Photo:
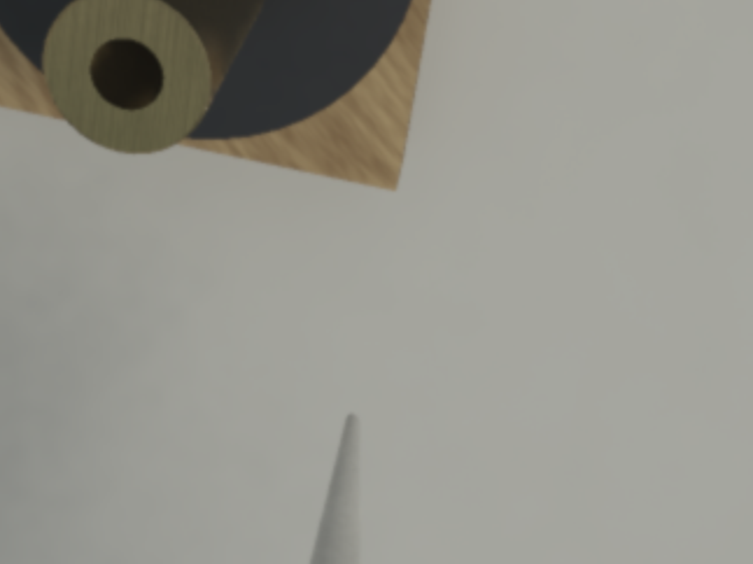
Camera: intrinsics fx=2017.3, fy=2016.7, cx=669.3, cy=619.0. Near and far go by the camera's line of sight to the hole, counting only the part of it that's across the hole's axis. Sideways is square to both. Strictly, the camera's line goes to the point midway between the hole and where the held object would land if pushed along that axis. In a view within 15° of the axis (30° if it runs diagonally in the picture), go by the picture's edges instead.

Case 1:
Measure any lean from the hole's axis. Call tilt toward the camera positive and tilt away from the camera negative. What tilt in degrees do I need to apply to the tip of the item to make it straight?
-3°
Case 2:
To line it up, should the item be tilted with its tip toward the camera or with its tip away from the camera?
Tilt it 3° with its tip away from the camera.
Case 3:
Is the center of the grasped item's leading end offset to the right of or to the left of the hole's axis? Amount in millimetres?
Right, 37.7 mm
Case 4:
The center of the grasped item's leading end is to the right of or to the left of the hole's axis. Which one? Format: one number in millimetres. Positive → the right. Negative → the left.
37.7
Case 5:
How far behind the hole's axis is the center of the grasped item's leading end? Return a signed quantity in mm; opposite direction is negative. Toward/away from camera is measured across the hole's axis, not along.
9.1
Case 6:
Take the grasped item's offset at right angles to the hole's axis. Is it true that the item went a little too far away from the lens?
Yes
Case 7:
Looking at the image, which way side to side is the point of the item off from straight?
Left
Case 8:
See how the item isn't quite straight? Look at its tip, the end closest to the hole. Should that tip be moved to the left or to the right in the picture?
Right
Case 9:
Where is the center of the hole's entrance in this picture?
(127, 74)
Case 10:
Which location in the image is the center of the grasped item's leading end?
(352, 419)
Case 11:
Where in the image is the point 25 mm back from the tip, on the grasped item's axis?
(337, 546)
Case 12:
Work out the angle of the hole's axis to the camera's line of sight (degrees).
20°
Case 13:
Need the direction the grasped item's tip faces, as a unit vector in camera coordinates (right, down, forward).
[-0.07, -0.58, 0.81]
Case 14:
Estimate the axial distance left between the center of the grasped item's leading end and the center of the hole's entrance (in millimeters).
45.0 mm
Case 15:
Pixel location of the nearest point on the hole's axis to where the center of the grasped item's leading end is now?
(41, 197)
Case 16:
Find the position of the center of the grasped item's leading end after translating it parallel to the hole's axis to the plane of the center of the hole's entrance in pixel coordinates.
(386, 269)
